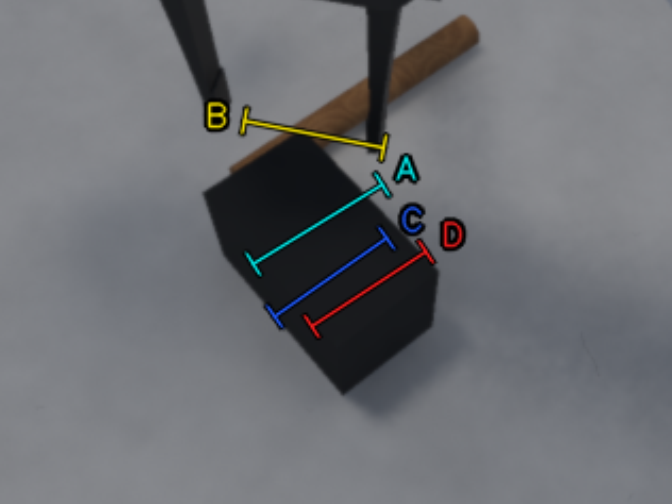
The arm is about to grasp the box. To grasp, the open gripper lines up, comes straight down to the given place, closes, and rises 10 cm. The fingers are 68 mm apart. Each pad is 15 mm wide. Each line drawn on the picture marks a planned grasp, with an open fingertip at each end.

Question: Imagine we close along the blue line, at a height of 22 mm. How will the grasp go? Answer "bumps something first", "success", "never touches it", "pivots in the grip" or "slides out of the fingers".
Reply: success
